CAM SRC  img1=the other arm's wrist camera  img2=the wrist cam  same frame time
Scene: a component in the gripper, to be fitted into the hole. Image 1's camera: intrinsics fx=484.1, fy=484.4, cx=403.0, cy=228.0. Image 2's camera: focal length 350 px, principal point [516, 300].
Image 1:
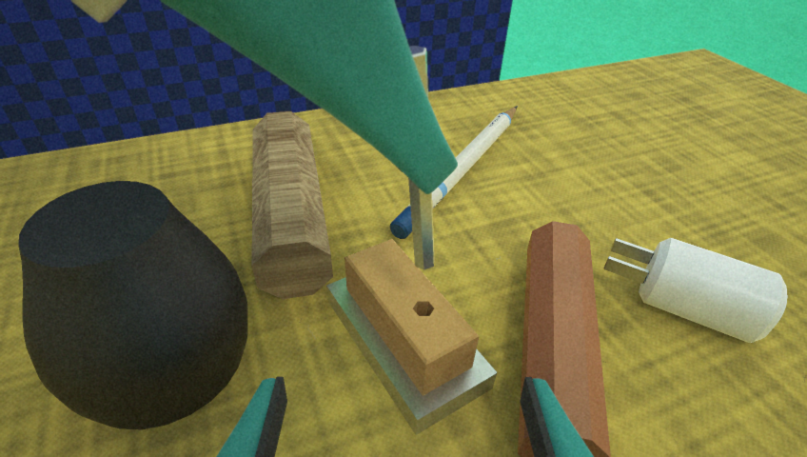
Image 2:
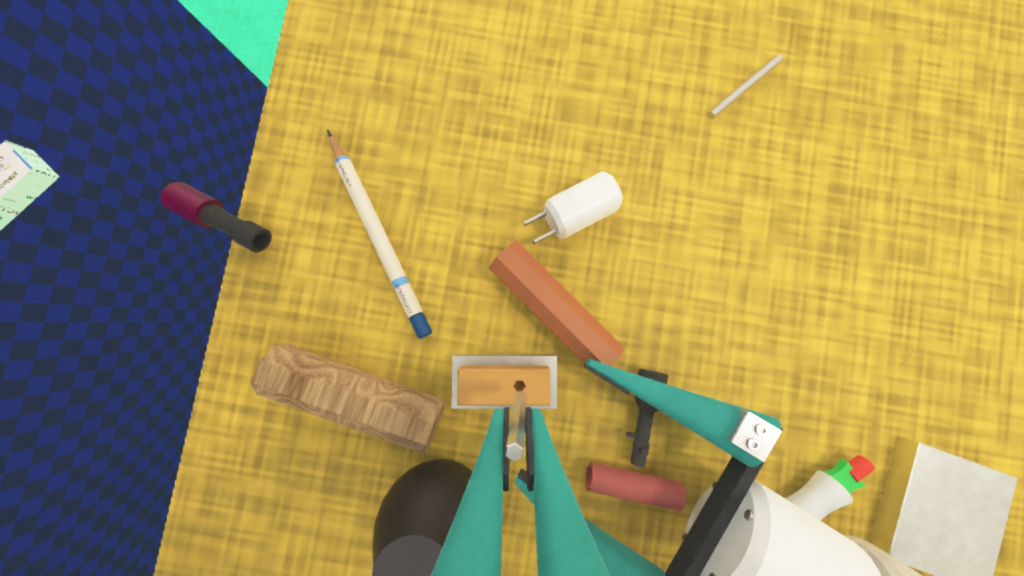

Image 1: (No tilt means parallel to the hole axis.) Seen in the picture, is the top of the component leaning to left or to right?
left
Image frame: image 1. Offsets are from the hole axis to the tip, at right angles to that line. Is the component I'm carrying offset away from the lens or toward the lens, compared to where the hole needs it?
It's offset toward the lens.
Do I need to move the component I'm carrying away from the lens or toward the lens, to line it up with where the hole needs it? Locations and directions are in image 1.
I need to move it away from the lens.
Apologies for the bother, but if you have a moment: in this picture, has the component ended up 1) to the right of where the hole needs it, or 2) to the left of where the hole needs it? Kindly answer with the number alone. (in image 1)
2
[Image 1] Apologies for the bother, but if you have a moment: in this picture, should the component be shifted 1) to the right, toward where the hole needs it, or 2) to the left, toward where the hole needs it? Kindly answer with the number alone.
1
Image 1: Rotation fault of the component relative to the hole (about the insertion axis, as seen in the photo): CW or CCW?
CCW
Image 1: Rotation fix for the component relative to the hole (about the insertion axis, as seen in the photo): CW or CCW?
CW
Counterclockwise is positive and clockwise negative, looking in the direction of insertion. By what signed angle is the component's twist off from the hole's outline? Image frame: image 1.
+21.5°
